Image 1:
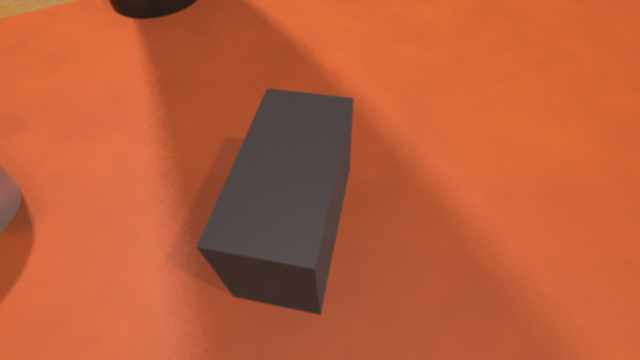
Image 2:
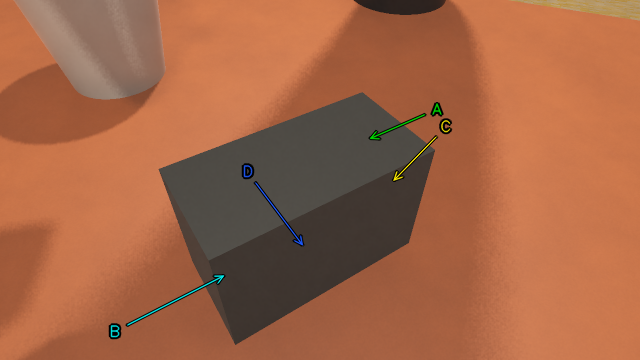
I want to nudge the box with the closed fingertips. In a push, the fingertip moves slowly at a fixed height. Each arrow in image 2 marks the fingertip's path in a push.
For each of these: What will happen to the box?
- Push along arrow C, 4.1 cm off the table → It slides, and turns clockwise by about 15° (seen from above).
